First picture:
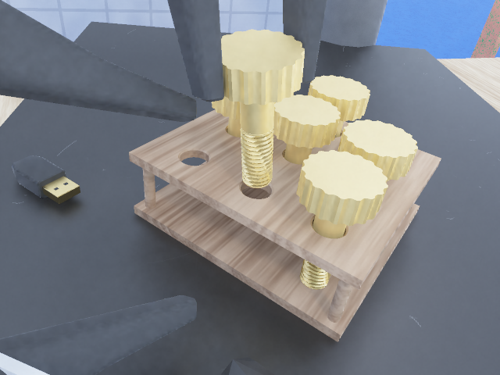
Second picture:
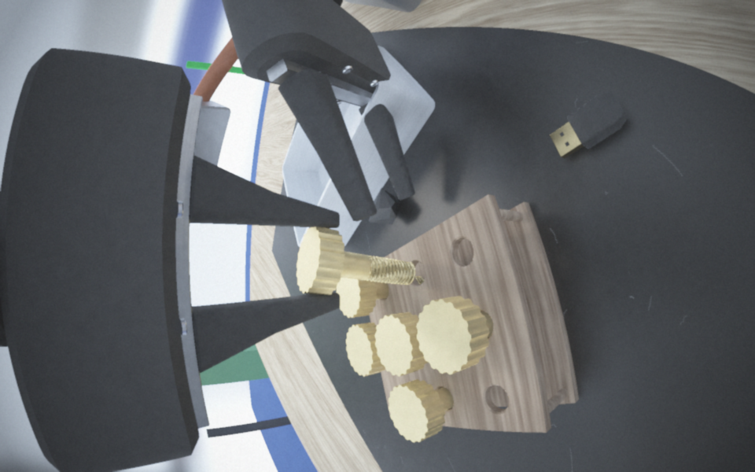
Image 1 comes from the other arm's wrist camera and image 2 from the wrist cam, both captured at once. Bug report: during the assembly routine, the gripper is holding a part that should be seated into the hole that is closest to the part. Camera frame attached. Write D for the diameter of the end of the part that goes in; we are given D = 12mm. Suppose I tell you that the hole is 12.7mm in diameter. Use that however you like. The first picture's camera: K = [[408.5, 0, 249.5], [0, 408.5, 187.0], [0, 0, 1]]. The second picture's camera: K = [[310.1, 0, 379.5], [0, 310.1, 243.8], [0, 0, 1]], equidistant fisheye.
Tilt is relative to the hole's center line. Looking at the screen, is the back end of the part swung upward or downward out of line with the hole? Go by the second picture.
upward
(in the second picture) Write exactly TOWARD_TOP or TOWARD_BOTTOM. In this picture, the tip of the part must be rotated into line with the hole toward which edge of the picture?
TOWARD_TOP
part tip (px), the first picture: (257, 178)
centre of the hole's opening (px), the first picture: (256, 188)
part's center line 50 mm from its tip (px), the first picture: (256, 59)
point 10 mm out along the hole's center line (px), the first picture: (259, 167)
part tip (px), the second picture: (408, 273)
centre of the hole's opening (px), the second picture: (415, 273)
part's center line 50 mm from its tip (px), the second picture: (314, 260)
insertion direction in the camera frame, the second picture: [0.83, 0.00, 0.56]
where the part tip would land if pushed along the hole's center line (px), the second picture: (415, 273)
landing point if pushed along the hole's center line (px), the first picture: (255, 188)
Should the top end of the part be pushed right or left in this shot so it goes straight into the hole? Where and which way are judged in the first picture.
Right.
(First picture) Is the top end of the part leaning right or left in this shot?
Left.
